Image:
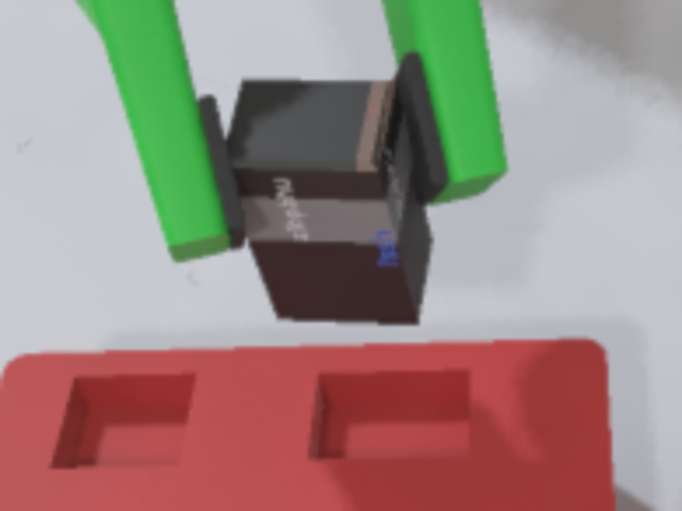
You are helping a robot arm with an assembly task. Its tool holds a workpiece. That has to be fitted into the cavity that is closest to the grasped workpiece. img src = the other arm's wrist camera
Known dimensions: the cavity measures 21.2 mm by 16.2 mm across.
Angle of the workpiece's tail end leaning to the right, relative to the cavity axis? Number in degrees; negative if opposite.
-5
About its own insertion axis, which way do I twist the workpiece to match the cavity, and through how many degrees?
Counterclockwise, through 7 degrees.
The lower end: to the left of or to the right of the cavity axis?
Left
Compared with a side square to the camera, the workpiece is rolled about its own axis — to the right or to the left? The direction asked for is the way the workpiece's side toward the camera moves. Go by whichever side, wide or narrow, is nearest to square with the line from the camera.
Left
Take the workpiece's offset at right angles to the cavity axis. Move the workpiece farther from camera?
No
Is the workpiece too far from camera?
Yes
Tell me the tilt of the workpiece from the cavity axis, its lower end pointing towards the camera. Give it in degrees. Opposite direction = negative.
-13
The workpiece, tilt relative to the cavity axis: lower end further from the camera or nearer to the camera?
Further
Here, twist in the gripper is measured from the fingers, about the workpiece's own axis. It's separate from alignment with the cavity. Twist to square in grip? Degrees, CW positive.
-23°
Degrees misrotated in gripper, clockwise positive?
+23°
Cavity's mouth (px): (390, 413)
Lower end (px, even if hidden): (356, 283)
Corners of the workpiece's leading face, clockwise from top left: (301, 245), (427, 249), (414, 324), (285, 319)
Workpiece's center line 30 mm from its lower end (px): (309, 128)
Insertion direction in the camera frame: [0.08, 0.72, 0.69]
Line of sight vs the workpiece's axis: 37 deg
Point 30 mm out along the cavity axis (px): (368, 242)
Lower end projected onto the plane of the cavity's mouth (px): (374, 407)
